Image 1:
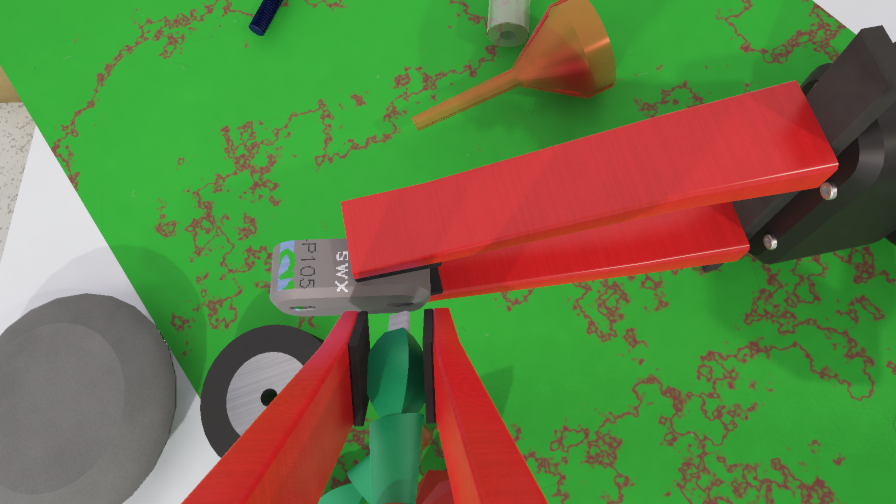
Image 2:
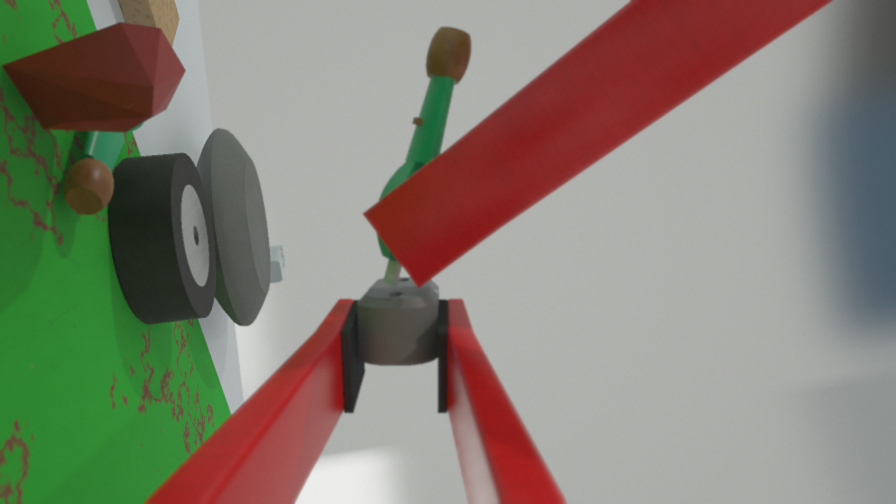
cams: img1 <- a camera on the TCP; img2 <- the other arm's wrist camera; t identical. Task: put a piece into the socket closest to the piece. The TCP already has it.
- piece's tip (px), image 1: [399, 314]
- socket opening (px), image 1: [400, 304]
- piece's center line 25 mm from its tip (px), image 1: [396, 399]
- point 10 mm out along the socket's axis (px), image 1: [400, 340]
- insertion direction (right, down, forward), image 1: [-0.04, -0.92, 0.39]
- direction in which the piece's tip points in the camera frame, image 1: [-0.02, -0.79, 0.61]
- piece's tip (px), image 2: [389, 284]
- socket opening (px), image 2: [395, 294]
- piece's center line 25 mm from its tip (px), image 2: [415, 186]
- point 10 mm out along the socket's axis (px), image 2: [395, 253]
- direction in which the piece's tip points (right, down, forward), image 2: [-0.25, 0.96, 0.07]
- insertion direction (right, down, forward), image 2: [0.00, 1.00, 0.09]
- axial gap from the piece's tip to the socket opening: 2 mm
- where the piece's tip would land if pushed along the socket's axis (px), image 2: [389, 293]
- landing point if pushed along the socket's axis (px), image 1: [399, 306]
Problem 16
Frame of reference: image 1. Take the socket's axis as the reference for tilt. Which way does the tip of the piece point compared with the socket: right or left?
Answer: Right
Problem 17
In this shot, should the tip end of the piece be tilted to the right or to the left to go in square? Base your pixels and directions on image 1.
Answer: It should be tilted to the left.
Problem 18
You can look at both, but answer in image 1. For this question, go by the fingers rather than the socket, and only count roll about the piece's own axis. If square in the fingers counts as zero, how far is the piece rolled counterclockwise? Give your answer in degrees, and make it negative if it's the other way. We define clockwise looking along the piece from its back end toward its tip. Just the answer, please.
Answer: +25
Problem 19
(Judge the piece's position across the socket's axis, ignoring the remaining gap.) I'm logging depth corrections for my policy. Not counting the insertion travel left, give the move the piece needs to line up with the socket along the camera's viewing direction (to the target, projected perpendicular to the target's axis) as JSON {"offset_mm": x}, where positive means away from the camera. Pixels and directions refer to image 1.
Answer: {"offset_mm": -1}
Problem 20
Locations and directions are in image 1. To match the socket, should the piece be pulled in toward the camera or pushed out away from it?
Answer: Pulled in
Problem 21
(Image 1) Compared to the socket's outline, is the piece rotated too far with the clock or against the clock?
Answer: against
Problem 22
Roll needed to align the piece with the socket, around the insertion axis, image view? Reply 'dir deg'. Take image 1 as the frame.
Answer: cw 25
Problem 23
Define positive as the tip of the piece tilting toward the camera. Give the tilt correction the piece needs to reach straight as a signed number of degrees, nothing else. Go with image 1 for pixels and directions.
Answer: 15
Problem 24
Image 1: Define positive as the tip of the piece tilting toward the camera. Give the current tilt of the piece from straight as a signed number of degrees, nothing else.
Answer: -15
